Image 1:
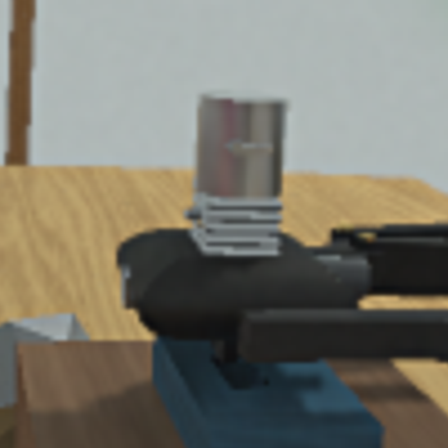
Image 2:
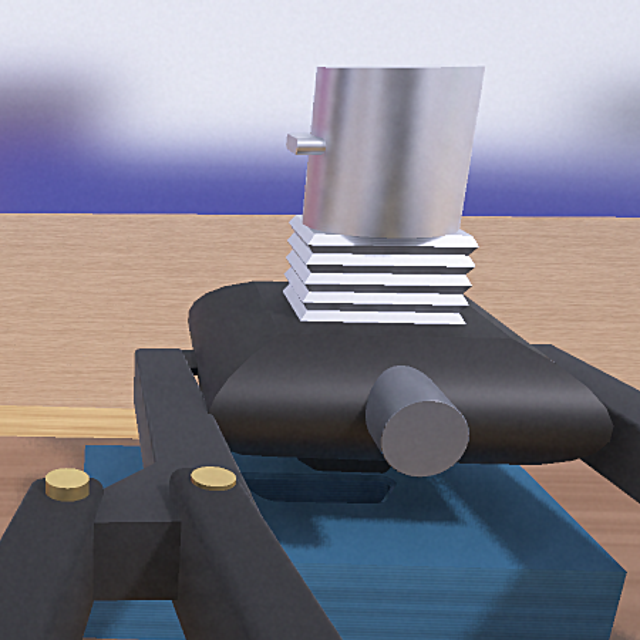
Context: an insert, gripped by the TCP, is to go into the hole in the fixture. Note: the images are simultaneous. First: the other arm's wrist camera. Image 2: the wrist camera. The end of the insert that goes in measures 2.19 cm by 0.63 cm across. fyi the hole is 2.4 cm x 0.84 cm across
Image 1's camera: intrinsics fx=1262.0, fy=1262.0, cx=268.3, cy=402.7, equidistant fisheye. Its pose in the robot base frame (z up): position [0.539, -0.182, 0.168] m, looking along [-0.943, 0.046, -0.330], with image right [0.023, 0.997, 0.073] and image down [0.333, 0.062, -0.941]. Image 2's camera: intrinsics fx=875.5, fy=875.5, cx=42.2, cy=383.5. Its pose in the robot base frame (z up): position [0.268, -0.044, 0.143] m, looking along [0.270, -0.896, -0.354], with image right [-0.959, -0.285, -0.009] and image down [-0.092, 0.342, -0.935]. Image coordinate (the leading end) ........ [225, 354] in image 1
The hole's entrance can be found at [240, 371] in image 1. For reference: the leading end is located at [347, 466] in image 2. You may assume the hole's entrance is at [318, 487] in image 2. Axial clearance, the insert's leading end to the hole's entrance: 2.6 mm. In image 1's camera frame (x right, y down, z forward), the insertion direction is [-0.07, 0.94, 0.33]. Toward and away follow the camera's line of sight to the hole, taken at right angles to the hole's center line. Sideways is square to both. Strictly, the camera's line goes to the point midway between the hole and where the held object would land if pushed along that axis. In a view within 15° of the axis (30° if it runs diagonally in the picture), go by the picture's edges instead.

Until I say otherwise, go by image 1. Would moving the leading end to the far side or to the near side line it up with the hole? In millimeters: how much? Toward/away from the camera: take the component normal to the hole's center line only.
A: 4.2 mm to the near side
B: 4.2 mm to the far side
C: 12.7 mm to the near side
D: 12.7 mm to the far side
A
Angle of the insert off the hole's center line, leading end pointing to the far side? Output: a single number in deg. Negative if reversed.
0.0
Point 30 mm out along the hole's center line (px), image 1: [249, 245]
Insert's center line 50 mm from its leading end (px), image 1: [240, 141]
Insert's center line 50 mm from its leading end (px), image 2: [388, 145]
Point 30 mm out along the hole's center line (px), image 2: [339, 305]
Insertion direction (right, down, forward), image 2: [0.01, 0.94, 0.35]
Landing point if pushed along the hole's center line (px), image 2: [345, 480]
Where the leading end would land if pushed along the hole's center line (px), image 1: [225, 365]
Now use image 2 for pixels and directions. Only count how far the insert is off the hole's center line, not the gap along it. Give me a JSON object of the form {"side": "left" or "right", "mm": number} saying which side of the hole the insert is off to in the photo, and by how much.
{"side": "right", "mm": 4.1}
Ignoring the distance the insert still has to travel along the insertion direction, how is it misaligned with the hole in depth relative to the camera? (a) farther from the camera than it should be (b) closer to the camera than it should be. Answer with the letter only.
a
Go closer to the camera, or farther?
Closer.
